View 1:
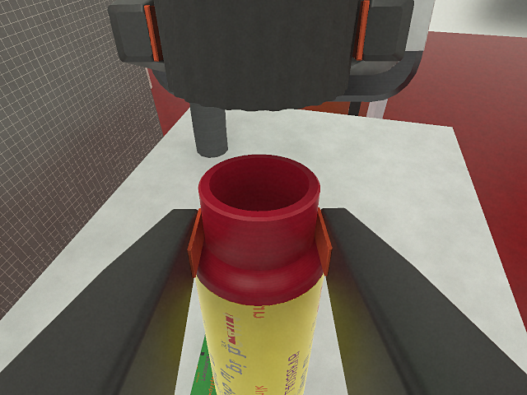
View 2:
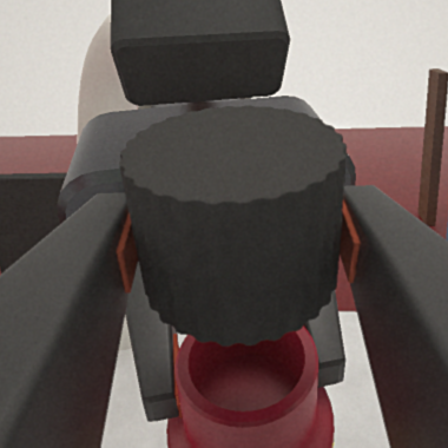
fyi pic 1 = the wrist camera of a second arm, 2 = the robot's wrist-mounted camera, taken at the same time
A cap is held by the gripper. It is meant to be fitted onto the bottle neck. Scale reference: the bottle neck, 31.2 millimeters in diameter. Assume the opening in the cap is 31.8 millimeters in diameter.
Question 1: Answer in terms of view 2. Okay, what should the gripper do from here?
It's lined up and straight, so guide it straight on.
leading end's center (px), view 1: [258, 81]
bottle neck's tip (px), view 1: [259, 180]
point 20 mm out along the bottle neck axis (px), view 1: [259, 103]
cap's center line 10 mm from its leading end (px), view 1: [258, 27]
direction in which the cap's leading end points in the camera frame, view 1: [-0.01, 0.82, 0.57]
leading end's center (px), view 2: [241, 267]
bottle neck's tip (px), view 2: [246, 355]
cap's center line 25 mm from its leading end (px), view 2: [234, 150]
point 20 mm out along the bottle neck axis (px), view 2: [242, 285]
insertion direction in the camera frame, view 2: [0.03, 0.89, 0.46]
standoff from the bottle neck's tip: 24.6 mm
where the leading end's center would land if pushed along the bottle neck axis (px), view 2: [247, 355]
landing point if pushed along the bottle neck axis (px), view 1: [258, 180]
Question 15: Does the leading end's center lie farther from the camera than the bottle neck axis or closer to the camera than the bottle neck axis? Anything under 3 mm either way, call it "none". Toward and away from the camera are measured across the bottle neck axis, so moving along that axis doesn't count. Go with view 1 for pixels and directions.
none
